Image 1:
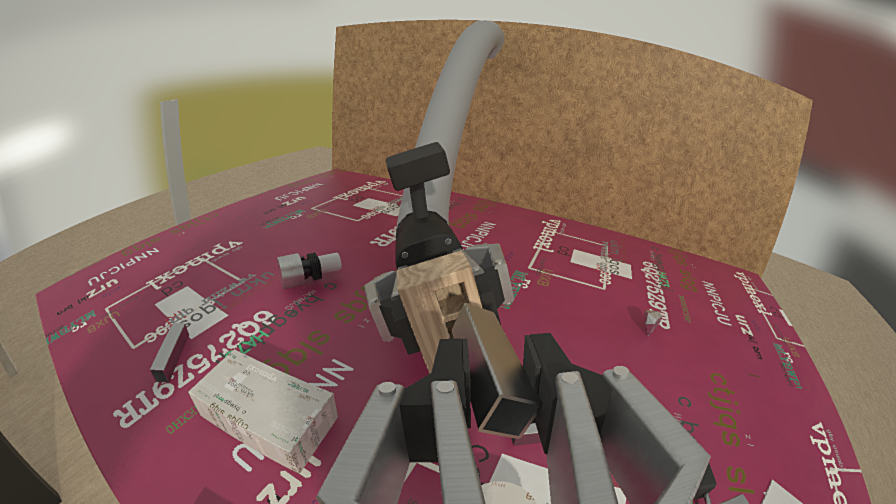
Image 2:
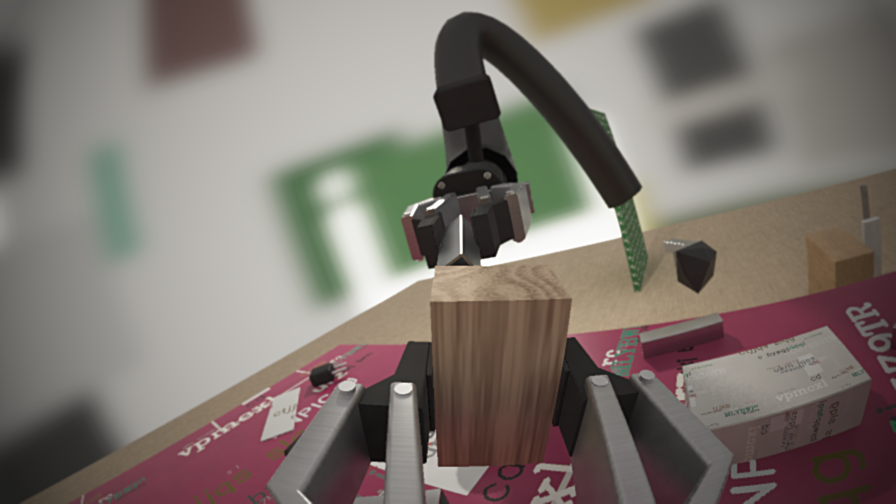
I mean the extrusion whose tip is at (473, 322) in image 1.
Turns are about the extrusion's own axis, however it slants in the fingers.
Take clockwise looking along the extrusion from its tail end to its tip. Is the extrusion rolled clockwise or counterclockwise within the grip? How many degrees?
Clockwise, 26°
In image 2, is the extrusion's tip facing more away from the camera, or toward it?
Toward
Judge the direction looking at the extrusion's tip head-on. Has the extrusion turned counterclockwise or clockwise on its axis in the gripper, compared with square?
Counterclockwise
